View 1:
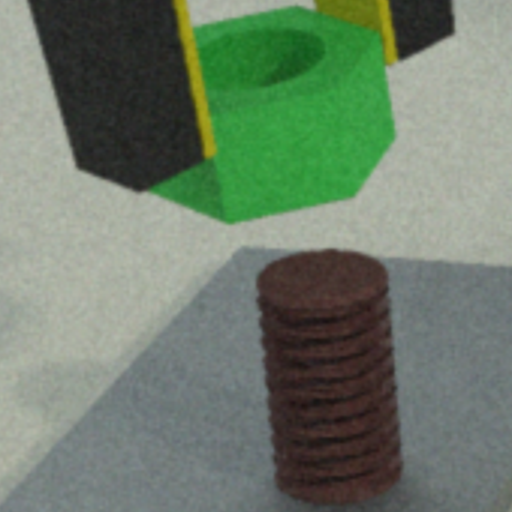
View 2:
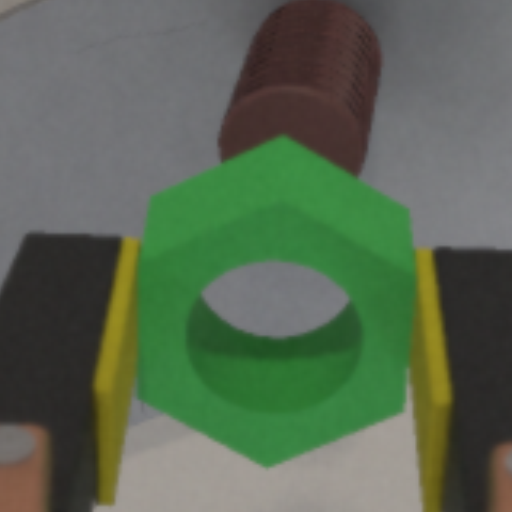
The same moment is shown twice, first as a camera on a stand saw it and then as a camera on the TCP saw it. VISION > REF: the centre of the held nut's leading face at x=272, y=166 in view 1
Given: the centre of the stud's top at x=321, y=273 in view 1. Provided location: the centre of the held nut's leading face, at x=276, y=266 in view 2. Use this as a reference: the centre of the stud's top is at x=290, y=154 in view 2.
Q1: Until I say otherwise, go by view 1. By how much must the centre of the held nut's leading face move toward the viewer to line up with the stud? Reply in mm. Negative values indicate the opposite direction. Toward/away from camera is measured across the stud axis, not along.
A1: 5.3
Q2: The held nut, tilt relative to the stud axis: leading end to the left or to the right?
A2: Right
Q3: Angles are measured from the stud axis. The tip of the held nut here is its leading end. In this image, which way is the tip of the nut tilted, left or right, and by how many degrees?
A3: Right, 5 degrees
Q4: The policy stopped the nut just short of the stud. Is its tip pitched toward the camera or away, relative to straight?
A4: Its tip is pitched away from the camera.
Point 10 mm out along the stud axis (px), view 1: x=314, y=193
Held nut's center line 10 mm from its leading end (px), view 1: x=258, y=87
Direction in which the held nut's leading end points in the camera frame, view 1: [0.12, 0.83, 0.55]
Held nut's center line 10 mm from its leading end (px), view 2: x=274, y=318
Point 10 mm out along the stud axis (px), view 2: x=278, y=198
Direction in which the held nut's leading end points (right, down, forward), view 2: [0.03, -0.41, 0.91]
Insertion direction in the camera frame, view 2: [0.14, -0.41, 0.90]
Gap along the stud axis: 11.7 mm
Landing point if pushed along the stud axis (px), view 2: x=290, y=212
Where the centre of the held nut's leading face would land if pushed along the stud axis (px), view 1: x=281, y=259
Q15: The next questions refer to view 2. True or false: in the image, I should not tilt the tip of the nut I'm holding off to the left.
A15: True
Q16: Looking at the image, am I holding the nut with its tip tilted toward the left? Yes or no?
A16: Yes
